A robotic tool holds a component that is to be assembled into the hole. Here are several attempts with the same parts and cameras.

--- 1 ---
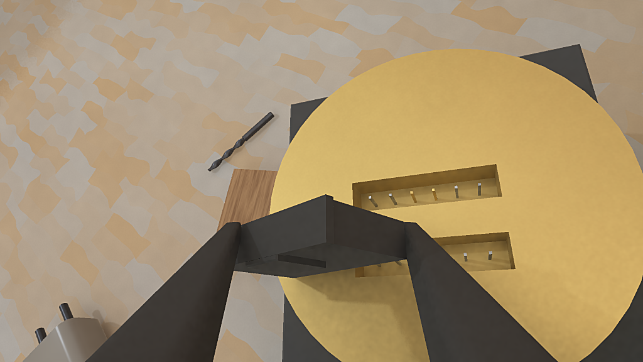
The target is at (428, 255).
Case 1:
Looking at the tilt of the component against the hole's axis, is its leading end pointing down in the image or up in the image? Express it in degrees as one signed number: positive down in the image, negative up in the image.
0

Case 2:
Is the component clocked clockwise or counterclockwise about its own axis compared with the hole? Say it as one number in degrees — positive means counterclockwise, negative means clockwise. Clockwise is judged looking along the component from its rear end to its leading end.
0
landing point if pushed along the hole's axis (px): (352, 259)

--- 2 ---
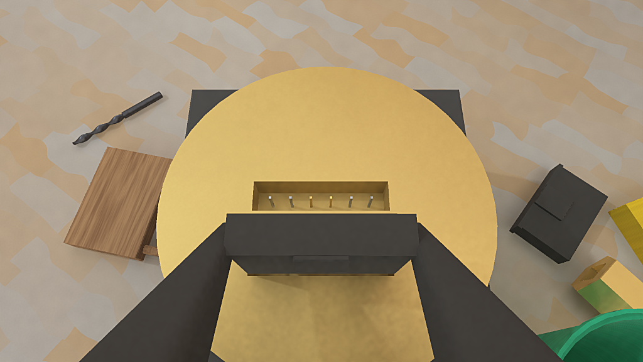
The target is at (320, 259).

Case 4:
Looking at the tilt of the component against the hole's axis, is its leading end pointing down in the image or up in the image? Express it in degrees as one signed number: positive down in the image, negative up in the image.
0

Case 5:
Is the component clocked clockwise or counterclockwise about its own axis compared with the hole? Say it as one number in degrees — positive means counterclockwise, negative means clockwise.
0

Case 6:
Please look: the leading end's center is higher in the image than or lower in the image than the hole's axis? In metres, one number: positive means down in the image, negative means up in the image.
0.0000
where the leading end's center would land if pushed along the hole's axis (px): (321, 259)
